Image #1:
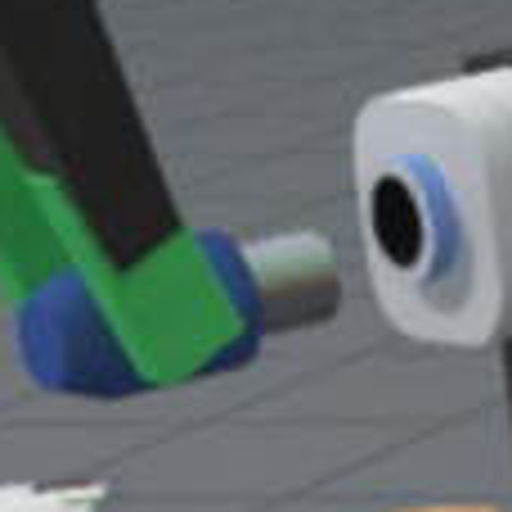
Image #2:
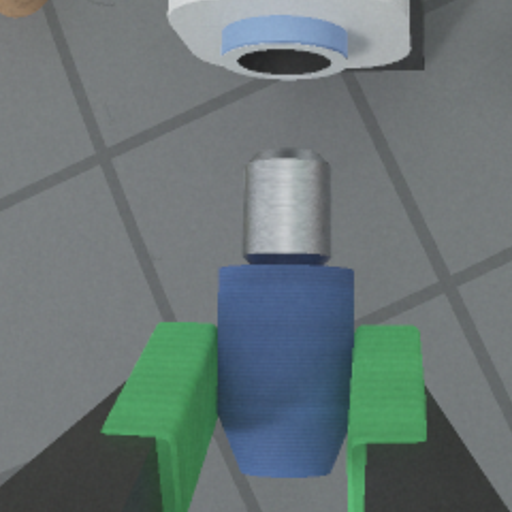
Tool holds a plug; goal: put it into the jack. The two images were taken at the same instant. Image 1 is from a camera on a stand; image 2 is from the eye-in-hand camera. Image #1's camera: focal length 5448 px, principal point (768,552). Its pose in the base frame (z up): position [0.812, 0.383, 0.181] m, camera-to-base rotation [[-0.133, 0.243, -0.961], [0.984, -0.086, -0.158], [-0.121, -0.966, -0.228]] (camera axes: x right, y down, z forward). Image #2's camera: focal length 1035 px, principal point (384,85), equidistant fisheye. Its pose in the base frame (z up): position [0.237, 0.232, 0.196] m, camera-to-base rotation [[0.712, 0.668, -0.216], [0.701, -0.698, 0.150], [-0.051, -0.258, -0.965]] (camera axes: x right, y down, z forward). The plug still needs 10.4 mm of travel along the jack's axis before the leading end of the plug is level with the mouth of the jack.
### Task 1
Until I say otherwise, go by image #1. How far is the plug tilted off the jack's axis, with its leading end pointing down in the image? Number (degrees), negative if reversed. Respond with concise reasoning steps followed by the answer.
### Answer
Leading end at (327,274)
30 mm back along its center line: (103,329)
If it were straight, that would be at (103,329)
The difference has a component of 0.0 px down in the image
At about 9.01 px/mm, that's 0.0 / 9.01 = 0.0 mm
Its rear end leans asin(0.0 / 30) = 0° that way
=> 0
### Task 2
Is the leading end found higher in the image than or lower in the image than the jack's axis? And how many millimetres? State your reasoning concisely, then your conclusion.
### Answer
Leading end at (327,274), jack at (396,222)
Gap along the axis ≈ 10.4 mm
Pushed straight in, it lands at (401,255)
Its miss has a component of 34.0 px down in the image
Scale that way ≈ 8.69 px/mm
Offset = 34.0 / 8.69 = 3.9 mm
=> Lower, 3.9 mm
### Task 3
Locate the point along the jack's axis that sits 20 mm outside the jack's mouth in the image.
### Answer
(251,257)
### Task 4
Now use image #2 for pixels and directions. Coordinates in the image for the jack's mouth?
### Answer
(284,62)
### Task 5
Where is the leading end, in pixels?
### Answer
(288,154)
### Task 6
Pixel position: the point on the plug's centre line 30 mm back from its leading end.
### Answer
(285,405)
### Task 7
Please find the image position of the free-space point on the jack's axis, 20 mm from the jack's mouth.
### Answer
(281,229)
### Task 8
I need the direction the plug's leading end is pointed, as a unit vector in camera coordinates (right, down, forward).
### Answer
[0.00, -0.97, 0.26]
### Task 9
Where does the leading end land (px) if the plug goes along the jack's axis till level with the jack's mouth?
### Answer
(289,71)
